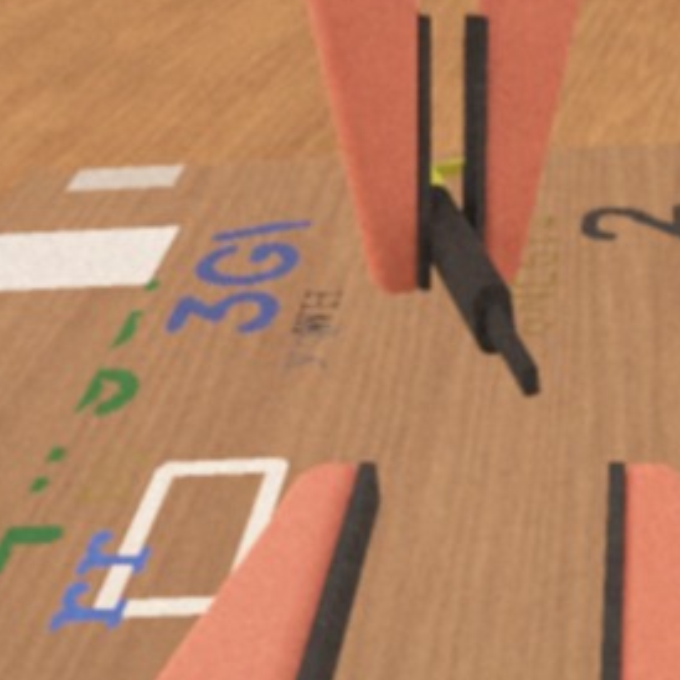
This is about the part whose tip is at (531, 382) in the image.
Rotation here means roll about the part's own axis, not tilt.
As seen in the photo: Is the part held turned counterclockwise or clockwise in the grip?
Counterclockwise
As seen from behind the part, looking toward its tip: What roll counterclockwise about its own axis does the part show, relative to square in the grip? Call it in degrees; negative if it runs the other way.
-14
